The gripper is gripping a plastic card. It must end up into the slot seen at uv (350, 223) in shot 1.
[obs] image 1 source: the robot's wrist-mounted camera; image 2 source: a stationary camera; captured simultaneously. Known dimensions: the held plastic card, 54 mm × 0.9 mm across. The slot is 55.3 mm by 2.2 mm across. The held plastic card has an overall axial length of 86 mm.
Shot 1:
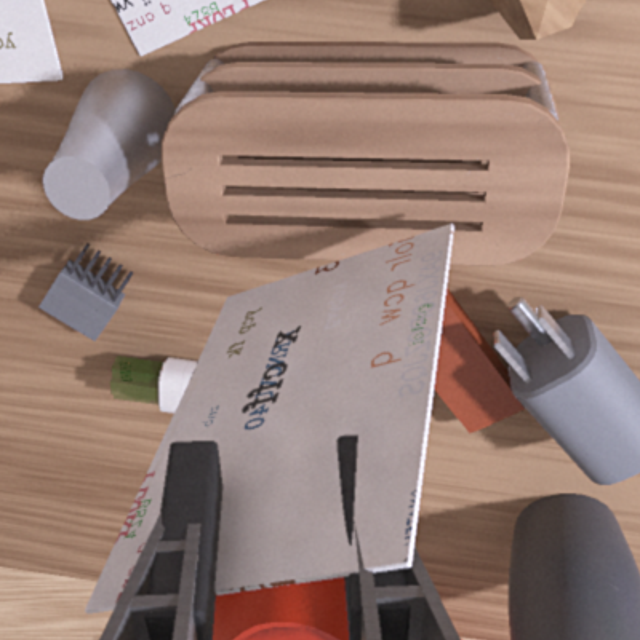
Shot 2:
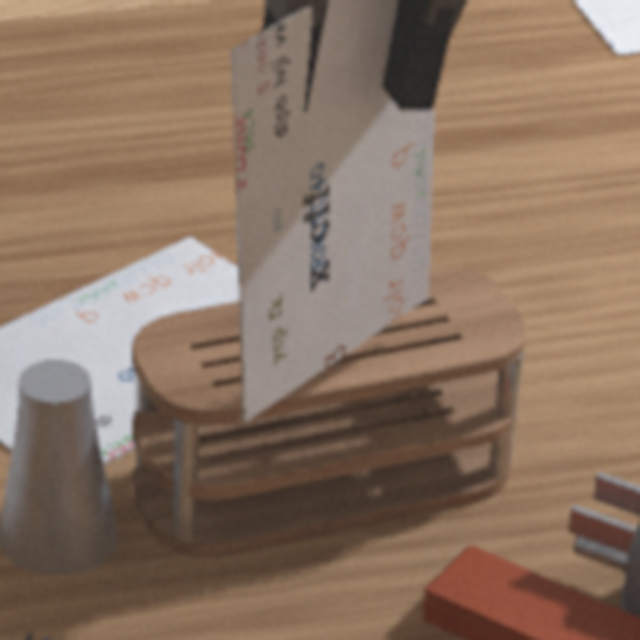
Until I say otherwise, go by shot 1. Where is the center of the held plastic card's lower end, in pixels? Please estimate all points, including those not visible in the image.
(333, 263)
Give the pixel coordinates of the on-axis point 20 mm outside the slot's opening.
(342, 270)
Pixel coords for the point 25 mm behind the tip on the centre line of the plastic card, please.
(312, 333)
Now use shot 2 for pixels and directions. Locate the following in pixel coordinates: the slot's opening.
(338, 359)
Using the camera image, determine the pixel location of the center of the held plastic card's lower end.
(337, 358)
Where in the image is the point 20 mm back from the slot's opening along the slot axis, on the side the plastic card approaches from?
(343, 278)
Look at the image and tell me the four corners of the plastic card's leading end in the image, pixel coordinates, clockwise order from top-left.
(247, 417), (421, 299), (424, 301), (250, 419)
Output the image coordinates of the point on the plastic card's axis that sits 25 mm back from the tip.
(337, 259)
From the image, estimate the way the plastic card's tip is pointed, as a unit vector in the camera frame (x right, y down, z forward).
[0.01, 0.67, 0.74]
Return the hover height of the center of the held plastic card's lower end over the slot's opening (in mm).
5.7
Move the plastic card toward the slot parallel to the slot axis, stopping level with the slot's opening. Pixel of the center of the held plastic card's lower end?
(336, 381)
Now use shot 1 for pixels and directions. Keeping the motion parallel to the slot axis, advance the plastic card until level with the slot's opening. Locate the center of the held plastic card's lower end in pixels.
(336, 251)
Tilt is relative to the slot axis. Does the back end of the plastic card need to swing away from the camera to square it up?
No
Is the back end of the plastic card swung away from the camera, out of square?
Yes
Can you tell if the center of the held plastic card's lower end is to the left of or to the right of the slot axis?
left
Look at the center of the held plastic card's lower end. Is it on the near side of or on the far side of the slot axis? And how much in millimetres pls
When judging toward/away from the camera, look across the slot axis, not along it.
7.2 mm to the far side
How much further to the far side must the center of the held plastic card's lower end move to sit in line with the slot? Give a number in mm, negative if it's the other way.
-7.2
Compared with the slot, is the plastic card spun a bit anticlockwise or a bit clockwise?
anticlockwise
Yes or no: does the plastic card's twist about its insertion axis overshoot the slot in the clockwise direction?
No
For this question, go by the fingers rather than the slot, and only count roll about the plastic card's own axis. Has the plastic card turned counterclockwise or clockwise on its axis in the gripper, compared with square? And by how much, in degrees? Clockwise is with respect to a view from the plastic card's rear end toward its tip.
25.4 deg counterclockwise
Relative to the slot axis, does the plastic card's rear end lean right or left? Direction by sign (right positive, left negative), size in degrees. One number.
-3.6
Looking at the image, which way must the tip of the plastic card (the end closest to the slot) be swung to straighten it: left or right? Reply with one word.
left
